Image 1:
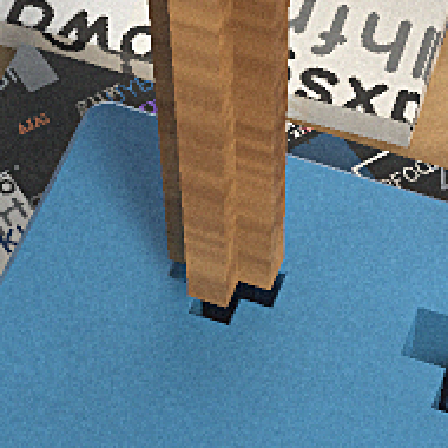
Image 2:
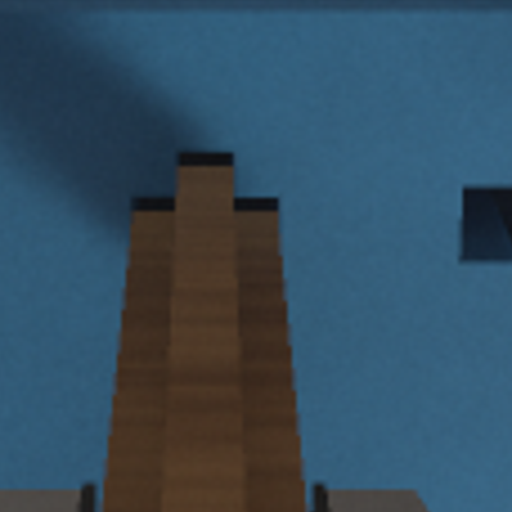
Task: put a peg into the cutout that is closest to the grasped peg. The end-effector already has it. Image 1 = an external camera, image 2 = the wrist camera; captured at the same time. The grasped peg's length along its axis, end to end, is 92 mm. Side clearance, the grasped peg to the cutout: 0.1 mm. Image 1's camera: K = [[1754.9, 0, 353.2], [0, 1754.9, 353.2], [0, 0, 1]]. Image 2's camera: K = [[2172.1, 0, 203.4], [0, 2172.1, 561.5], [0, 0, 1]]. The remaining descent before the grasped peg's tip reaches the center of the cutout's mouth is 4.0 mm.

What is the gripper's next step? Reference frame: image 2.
It's lined up and straight, so slide it straight in.
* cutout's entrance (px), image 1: (227, 274)
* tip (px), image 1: (226, 258)
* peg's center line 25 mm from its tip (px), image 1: (223, 147)
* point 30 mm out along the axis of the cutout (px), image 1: (223, 142)
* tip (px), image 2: (205, 236)
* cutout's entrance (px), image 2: (205, 224)
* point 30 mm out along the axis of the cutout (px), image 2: (205, 323)
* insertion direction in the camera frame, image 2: [0.00, -0.44, 0.90]
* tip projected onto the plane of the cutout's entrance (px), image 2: (205, 225)
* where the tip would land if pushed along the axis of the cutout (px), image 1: (226, 274)
